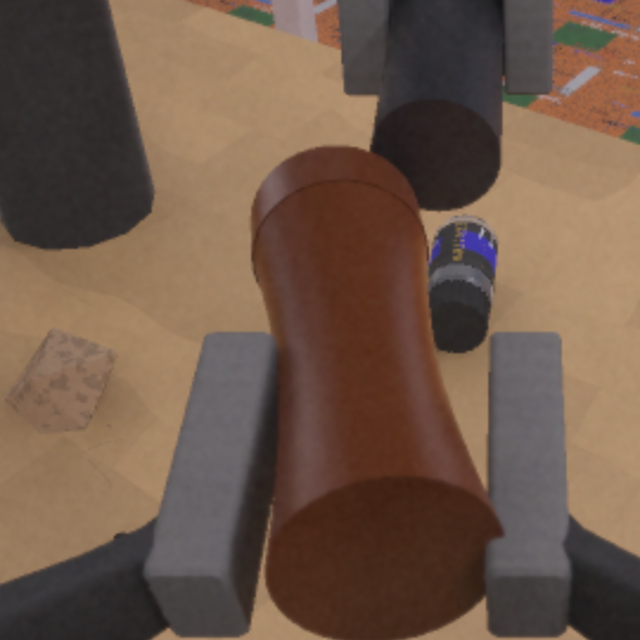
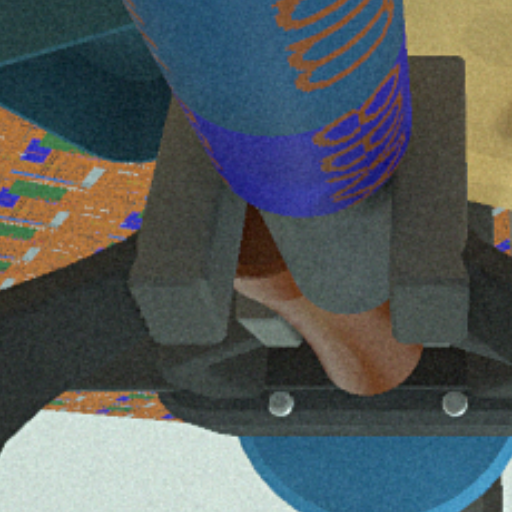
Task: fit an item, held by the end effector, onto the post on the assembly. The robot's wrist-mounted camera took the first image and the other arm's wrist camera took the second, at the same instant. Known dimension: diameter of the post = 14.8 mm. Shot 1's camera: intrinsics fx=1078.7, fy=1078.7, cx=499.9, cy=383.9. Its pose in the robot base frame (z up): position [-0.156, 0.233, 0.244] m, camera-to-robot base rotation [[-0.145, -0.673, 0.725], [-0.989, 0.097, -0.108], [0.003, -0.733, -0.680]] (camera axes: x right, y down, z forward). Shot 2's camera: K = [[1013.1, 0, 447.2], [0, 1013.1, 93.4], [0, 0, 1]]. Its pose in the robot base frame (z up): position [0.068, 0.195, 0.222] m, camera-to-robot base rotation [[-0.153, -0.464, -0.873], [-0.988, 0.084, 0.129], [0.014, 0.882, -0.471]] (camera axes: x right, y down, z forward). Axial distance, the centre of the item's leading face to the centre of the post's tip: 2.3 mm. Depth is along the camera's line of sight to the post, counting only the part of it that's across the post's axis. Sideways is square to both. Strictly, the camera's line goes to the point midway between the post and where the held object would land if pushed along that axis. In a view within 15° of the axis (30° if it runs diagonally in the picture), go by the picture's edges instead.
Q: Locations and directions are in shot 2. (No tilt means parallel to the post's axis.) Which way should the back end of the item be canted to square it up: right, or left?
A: It should be canted left.
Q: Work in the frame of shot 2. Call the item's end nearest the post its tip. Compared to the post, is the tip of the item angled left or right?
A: Left.
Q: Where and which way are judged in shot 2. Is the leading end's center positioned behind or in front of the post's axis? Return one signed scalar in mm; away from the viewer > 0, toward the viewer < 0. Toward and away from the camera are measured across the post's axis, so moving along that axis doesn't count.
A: +11
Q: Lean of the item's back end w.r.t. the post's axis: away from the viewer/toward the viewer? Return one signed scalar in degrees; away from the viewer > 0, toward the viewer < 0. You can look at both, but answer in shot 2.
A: -11
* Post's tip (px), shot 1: [435, 157]
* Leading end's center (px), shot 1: [335, 221]
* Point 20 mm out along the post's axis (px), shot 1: [425, 270]
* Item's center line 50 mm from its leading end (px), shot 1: [382, 532]
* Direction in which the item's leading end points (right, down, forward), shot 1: [-0.19, -0.61, 0.77]
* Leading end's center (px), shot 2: [262, 208]
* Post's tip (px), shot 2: [349, 255]
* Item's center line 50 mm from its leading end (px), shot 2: [365, 334]
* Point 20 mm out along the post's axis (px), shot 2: [361, 296]
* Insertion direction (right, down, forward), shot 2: [0.00, -0.44, -0.90]
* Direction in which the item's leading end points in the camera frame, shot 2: [-0.20, -0.52, -0.83]
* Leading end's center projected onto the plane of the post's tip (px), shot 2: [259, 202]
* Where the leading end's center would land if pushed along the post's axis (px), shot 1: [338, 209]
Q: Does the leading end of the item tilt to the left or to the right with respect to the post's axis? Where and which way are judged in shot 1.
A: Left
